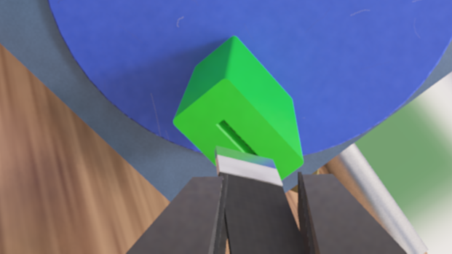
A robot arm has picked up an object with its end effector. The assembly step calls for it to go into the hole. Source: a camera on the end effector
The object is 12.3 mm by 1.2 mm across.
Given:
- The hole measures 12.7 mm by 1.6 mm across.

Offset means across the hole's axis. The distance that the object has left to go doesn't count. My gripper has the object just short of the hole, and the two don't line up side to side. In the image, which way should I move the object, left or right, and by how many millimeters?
Left, 1.1 mm

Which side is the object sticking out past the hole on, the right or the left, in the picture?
right

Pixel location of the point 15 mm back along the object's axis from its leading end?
(254, 195)

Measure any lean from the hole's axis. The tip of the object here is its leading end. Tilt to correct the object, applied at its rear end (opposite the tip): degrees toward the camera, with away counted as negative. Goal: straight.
-3°

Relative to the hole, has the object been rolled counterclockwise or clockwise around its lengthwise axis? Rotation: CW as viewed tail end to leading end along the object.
counterclockwise

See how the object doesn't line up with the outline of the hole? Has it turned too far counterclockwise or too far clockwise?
counterclockwise

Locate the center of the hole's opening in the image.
(239, 142)

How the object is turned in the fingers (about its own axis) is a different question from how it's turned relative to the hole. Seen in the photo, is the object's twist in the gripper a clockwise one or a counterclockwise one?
It's a clockwise twist.

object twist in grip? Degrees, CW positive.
+21°

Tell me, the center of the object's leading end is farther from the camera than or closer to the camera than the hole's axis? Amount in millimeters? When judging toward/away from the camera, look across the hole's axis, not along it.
1.5 mm closer

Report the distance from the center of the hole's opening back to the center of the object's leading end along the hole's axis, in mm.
8.2

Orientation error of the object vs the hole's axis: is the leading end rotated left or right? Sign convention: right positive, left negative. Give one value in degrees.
-9

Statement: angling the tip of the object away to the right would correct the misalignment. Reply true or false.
true

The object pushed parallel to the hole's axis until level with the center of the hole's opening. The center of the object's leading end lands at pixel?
(245, 136)

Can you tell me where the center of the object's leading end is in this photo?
(243, 155)

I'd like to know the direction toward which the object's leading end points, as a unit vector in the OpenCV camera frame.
[-0.18, -0.26, 0.95]

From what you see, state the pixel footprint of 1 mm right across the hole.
4.5
